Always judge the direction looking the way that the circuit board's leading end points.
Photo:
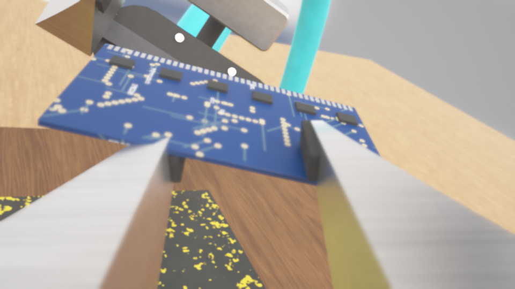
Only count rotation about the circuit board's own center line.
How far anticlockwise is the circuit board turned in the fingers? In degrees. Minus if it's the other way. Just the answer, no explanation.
-16
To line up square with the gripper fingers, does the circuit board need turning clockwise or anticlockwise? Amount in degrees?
16° anticlockwise
